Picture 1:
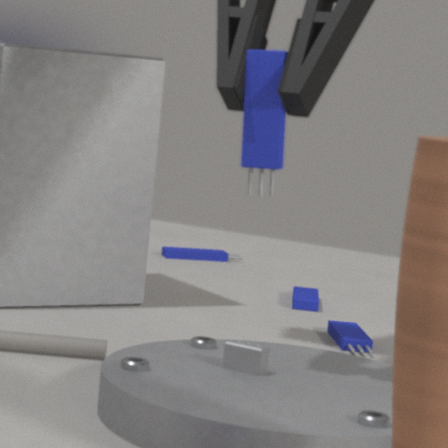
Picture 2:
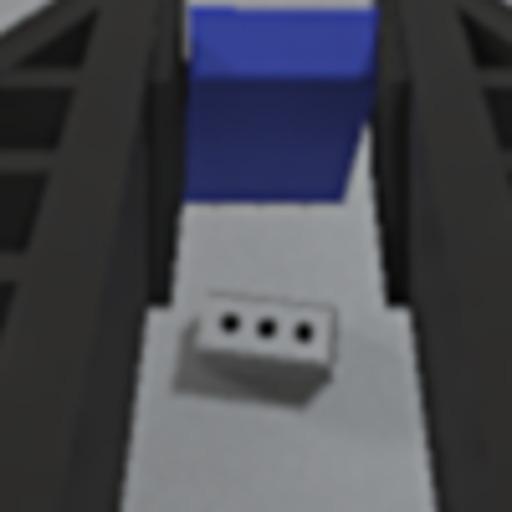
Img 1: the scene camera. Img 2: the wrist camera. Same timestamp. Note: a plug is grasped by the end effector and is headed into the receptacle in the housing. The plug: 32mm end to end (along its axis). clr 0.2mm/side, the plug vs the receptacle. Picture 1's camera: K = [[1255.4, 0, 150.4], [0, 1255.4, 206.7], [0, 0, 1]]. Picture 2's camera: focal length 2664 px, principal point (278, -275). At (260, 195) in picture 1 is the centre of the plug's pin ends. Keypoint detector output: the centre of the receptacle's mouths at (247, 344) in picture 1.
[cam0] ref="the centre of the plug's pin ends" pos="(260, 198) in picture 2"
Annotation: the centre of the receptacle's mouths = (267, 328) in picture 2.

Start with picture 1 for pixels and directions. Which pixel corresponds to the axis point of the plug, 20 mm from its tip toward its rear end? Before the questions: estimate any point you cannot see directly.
(265, 105)
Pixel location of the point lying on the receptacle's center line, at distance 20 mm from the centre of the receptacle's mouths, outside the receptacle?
(256, 256)
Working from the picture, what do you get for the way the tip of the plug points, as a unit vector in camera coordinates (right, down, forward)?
[-0.05, 1.00, 0.09]
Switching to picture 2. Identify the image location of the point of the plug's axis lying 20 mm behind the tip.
(274, 109)
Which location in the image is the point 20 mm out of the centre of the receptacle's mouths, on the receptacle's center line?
(262, 268)
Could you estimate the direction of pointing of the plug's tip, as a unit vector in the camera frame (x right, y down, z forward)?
[-0.04, 0.38, 0.92]
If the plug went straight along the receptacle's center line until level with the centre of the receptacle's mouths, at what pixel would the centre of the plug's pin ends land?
(268, 311)
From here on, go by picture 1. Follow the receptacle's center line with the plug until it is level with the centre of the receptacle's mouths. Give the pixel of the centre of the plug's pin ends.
(245, 344)
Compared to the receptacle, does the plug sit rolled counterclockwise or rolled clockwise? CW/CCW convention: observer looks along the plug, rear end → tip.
counterclockwise
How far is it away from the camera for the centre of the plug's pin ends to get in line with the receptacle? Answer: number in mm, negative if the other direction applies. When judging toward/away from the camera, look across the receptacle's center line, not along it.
1
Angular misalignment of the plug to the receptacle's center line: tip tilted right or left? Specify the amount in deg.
3° right
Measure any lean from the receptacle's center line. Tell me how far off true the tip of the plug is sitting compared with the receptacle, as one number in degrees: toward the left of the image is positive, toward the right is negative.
-3°
